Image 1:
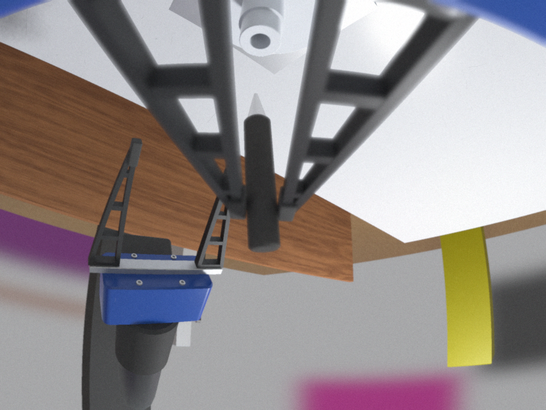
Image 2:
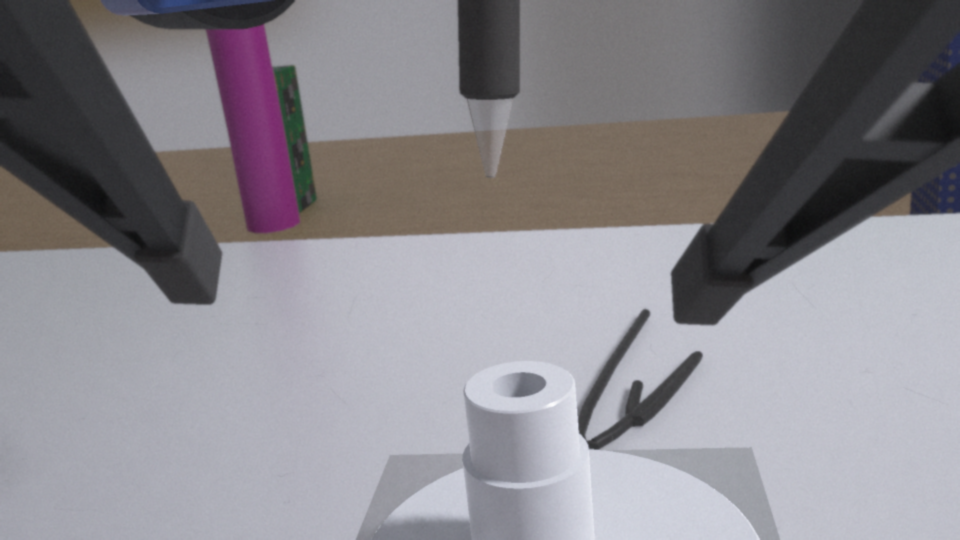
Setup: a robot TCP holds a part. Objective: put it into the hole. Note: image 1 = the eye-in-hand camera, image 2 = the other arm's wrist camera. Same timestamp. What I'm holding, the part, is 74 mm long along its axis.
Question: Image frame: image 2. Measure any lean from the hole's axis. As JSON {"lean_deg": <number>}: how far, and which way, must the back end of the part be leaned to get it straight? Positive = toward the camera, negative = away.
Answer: {"lean_deg": 3}
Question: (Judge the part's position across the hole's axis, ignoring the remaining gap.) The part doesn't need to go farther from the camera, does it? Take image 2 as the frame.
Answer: No, it doesn't.
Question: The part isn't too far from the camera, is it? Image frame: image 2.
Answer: Yes, it is.
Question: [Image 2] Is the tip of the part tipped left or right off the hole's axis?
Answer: left
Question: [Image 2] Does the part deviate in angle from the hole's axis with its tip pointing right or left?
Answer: left
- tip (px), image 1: (255, 94)
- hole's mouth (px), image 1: (260, 41)
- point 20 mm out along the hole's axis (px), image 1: (258, 63)
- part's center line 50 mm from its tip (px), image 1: (260, 190)
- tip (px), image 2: (490, 176)
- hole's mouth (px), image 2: (518, 384)
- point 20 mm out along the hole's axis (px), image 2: (510, 299)
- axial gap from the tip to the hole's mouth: 46 mm
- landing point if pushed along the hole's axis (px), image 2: (510, 378)
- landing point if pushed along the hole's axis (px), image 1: (260, 36)
